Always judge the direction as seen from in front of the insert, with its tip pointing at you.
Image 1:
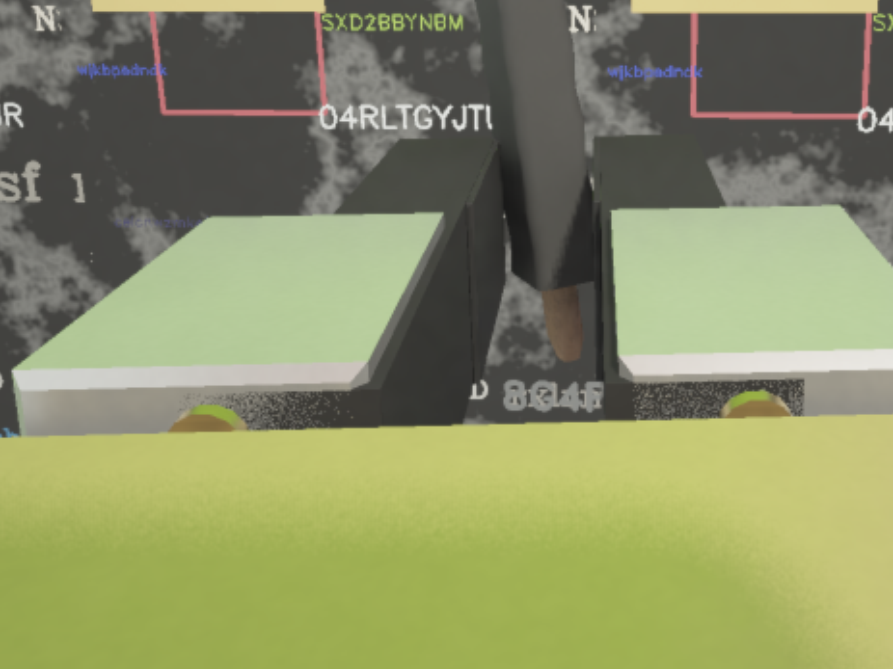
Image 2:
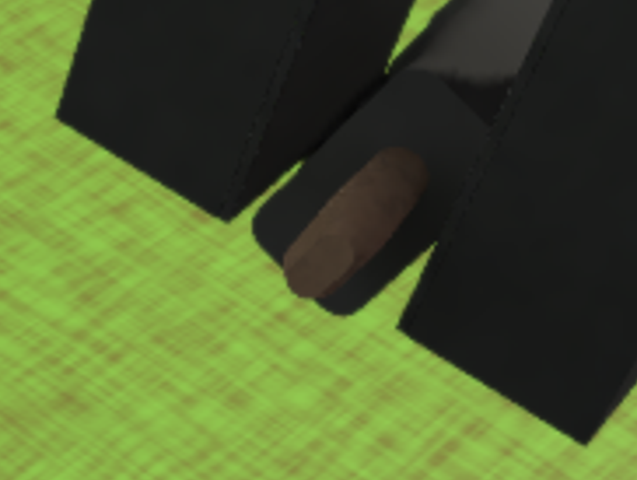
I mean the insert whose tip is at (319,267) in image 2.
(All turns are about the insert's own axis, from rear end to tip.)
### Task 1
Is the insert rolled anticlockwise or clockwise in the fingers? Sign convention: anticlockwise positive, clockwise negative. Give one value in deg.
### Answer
-19
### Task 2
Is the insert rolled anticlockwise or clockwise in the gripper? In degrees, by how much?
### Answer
clockwise, 19°
